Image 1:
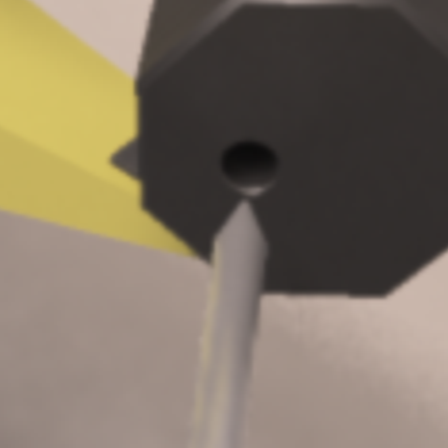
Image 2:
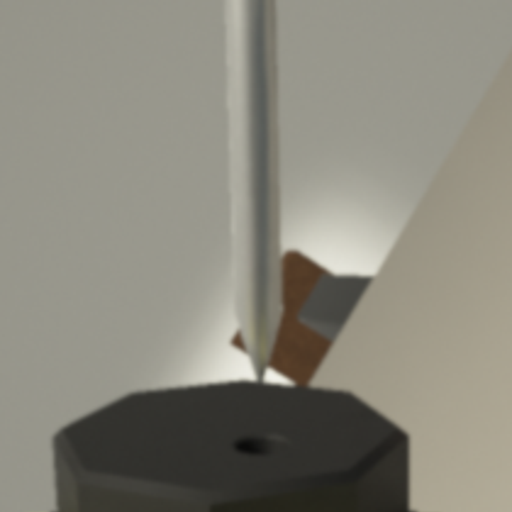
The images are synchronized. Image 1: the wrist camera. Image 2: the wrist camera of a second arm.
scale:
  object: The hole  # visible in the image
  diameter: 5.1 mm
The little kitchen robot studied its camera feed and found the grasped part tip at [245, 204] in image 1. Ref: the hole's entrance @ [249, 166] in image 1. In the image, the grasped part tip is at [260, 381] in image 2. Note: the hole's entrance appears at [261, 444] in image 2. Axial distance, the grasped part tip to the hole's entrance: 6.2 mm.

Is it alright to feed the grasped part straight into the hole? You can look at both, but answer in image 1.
Yes. It's lined up and straight, so push it straight in.
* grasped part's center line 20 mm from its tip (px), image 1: [229, 342]
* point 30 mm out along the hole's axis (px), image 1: [224, 371]
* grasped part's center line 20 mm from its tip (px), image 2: [254, 166]
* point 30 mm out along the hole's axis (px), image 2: [253, 123]
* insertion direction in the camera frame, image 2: [0.01, 0.98, 0.22]
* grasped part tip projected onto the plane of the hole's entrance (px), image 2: [261, 444]
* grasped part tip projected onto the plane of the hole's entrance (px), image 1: [249, 166]
